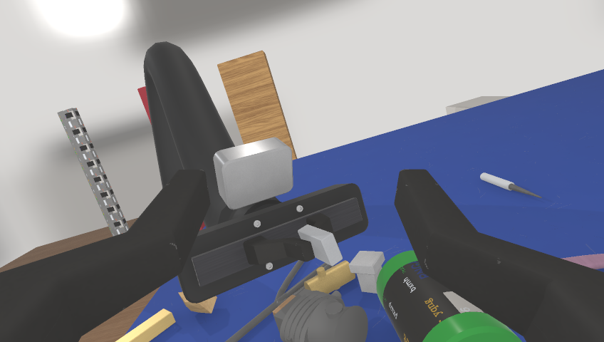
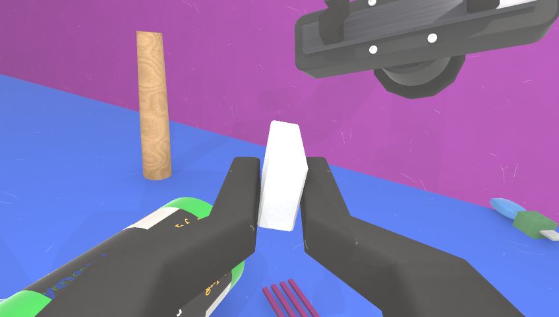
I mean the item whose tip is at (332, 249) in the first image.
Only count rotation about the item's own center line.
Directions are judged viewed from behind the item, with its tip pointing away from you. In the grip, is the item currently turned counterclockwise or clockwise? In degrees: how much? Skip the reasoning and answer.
10 degrees clockwise
